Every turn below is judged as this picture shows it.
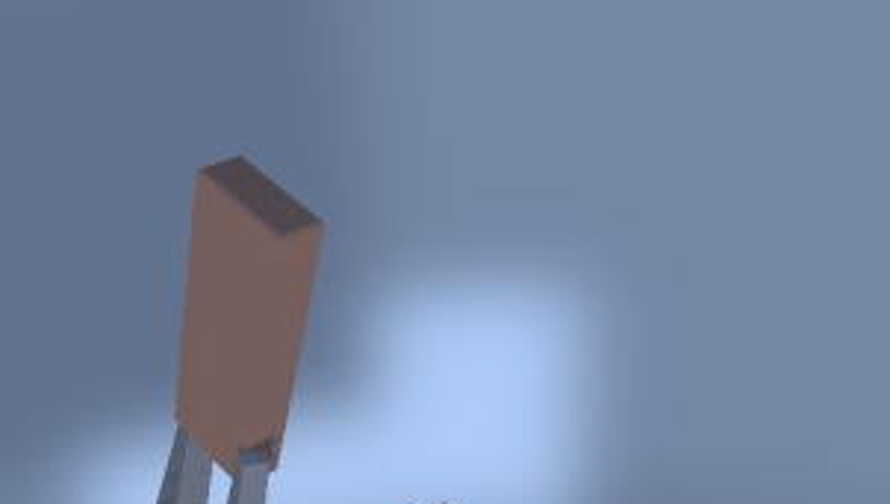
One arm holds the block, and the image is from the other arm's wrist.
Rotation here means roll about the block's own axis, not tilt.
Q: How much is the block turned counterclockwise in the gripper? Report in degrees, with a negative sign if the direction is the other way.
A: 19
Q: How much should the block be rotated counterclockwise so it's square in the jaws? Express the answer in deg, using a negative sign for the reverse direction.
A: -19
